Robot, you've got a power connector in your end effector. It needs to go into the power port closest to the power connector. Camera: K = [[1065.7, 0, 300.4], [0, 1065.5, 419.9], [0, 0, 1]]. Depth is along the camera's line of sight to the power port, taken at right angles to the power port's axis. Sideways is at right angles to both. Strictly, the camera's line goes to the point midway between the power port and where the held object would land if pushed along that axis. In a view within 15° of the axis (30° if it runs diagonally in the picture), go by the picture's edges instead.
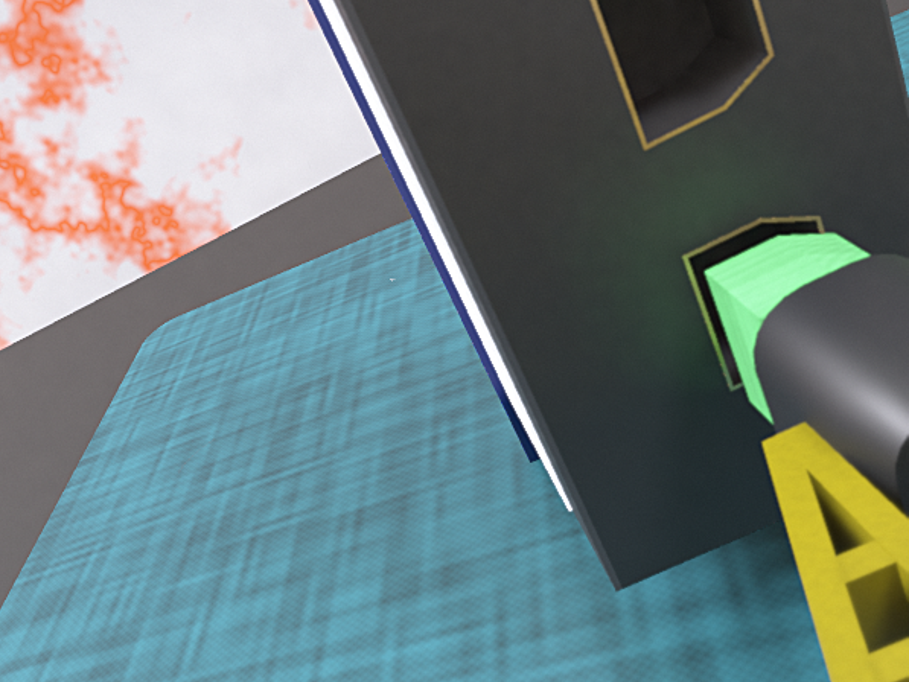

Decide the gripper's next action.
It's lined up and straight, so guide it straight in.
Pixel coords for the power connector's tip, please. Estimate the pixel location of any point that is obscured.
(786, 309)
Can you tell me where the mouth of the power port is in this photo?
(770, 296)
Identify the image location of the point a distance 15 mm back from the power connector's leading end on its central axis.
(853, 363)
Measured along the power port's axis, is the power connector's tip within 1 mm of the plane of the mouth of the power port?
no
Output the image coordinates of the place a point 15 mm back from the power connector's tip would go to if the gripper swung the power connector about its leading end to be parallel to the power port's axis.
(853, 363)
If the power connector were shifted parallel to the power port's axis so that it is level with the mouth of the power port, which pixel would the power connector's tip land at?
(770, 296)
